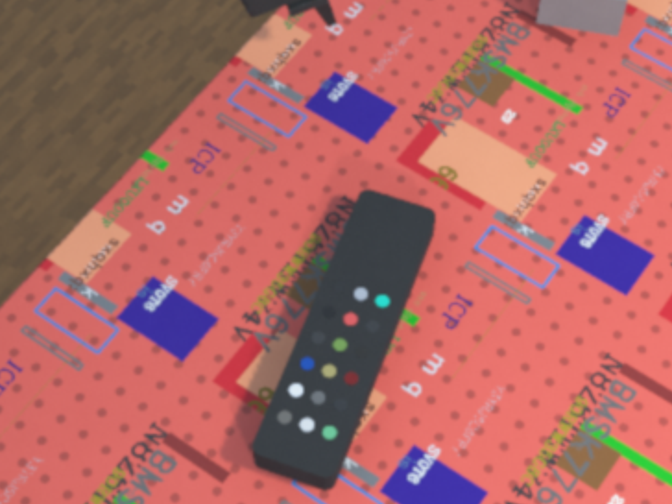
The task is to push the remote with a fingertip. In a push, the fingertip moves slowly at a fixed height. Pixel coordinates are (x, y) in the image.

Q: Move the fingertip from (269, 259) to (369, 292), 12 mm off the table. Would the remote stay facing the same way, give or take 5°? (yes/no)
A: no
